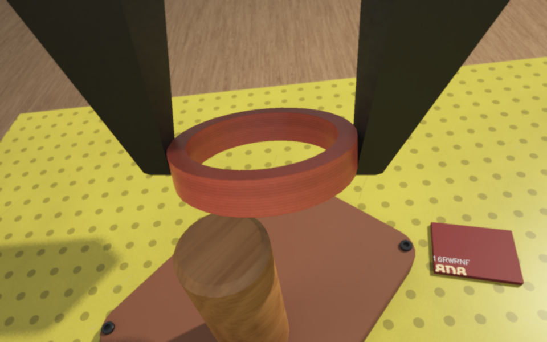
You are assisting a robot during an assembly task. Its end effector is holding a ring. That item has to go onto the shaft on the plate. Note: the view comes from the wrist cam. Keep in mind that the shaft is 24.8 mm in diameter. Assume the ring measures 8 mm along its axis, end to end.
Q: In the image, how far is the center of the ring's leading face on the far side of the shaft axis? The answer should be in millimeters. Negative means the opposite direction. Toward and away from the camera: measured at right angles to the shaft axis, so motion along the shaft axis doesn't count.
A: +2.4

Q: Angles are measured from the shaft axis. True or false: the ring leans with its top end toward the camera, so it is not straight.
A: False

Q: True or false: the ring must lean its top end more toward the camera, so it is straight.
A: True

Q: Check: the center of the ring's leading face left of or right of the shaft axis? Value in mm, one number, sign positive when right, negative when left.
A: +15.1

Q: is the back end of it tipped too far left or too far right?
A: right
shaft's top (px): [219, 245]
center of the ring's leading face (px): [265, 168]
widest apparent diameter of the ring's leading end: 183 px
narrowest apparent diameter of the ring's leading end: 81 px
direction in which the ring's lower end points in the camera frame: [0.09, 0.89, 0.44]
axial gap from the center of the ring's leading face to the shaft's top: 19.5 mm
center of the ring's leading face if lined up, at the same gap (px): [199, 196]
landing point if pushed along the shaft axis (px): [275, 220]
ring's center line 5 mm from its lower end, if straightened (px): [262, 151]
